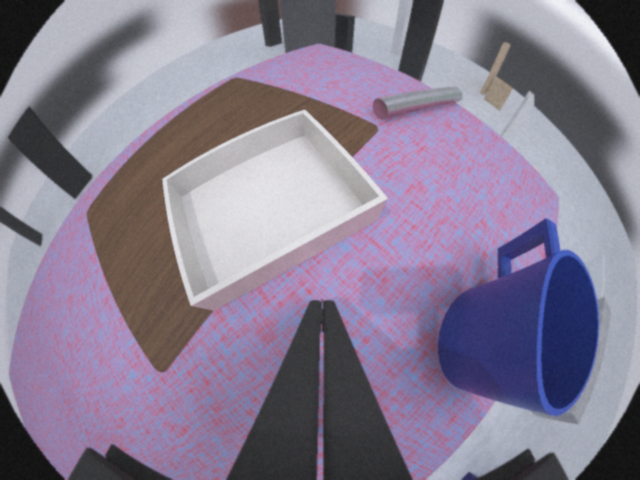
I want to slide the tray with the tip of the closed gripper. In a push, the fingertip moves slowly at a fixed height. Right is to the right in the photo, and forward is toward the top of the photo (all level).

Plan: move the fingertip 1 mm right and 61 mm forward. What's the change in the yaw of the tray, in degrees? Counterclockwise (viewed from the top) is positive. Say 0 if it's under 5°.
12

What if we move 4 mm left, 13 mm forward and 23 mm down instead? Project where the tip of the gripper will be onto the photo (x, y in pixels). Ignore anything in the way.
(316, 289)

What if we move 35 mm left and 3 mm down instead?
(264, 303)
